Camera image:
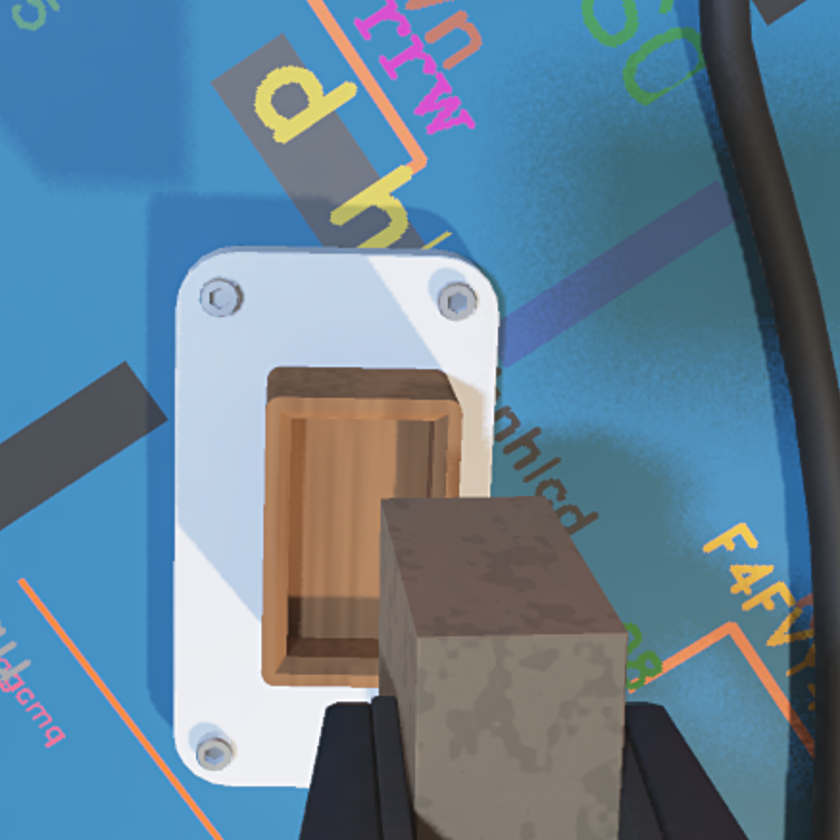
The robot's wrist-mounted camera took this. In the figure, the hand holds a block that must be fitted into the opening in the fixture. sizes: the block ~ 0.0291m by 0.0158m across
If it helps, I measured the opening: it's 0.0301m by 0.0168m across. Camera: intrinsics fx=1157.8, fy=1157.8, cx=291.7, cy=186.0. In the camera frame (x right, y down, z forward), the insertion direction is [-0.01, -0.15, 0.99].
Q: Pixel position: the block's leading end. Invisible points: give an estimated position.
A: (459, 638)
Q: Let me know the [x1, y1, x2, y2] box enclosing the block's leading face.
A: [377, 494, 544, 776]
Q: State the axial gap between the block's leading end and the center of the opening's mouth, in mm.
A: 24
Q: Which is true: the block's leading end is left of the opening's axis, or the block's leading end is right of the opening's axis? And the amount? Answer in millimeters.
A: 8 mm right
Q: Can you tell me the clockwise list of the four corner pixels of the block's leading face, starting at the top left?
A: (380, 497), (544, 494), (535, 772), (377, 776)
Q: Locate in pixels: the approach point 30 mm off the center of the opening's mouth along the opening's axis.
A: (380, 695)
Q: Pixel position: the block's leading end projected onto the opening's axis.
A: (375, 657)
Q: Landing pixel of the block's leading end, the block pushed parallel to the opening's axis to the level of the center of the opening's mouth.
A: (429, 529)
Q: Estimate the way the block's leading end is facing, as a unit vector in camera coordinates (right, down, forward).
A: [-0.04, -0.15, 0.99]
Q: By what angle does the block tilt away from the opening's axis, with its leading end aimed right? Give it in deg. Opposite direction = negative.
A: -2
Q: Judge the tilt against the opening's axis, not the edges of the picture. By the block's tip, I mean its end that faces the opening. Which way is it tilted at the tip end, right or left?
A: left
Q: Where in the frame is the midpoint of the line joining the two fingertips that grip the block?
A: (489, 738)
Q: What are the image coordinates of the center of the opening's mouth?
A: (360, 546)
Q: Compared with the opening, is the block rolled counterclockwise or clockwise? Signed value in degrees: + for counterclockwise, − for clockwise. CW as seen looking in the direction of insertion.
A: 1
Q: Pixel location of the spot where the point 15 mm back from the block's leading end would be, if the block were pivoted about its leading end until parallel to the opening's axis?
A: (485, 733)
